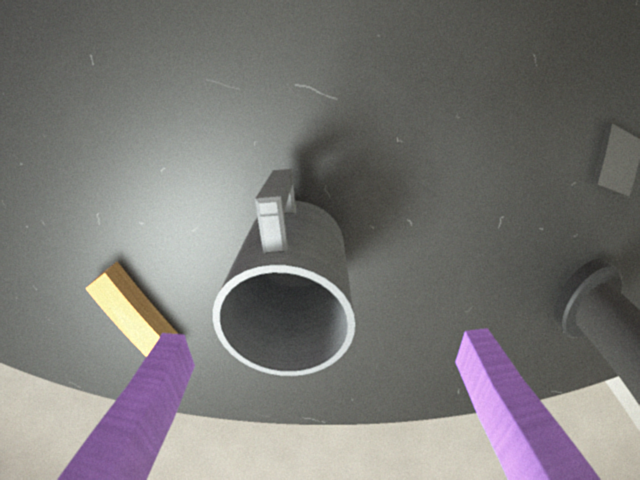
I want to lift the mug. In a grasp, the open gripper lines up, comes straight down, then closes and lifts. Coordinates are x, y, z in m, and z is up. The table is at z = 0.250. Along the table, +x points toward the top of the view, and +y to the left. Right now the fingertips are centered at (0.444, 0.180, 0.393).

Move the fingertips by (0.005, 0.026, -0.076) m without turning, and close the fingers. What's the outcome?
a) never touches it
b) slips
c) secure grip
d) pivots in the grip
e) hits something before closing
c

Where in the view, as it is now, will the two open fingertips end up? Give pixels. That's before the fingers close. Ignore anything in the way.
(191, 245) and (364, 243)

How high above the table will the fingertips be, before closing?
0.067 m

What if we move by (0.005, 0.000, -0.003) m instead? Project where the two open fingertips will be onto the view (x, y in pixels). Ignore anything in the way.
(189, 334) and (460, 330)

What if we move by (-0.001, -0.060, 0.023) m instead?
(372, 414) and (610, 367)
